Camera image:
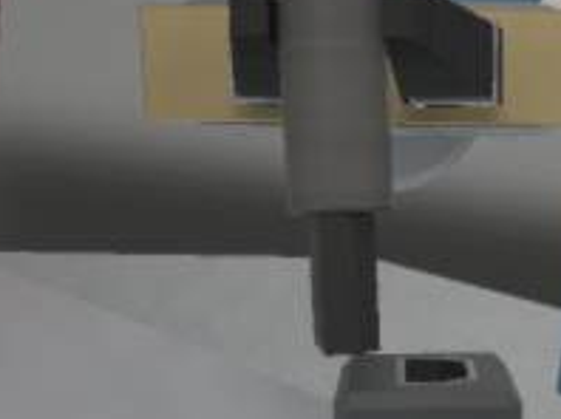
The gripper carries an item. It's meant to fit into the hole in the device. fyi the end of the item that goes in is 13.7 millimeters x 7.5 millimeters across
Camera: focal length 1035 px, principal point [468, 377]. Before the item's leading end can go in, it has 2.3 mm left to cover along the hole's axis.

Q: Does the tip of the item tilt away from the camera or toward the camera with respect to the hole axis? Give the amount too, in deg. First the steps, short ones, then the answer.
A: If it were straight, the item would be seen about 79° from end-on
It's seen about 83° from end-on
Its tail end leans 83 - 79 = 4° away from the camera, so its tip points toward the camera
Final answer: 4 deg toward

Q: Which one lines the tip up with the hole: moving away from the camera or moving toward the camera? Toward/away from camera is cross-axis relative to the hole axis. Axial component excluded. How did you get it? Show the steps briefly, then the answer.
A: Tip at [347, 348], hole at [436, 369]
Gap along the axis ≈ 2.3 mm
Pushed straight in, it lands at [347, 364]
Its miss has a component of 6.3 px away from the camera
Scale that way ≈ 1.63 px/mm
Offset = 6.3 / 1.63 = 3.9 mm
Final answer: Toward

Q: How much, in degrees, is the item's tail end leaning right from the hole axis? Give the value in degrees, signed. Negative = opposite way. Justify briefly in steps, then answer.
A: Tip at [347, 348]
30 mm back along its center line: [335, 119]
If it were straight, that would be at [341, 118]
The difference has a component of 6.7 px left
At about 7.81 px/mm, that's 6.7 / 7.81 = 0.9 mm
Its tail end leans asin(0.9 / 30) = 2° that way, so its tip points right
Final answer: -2

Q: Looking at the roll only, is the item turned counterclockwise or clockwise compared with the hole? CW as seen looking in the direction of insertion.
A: Counterclockwise
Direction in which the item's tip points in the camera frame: [0.03, 0.99, 0.16]
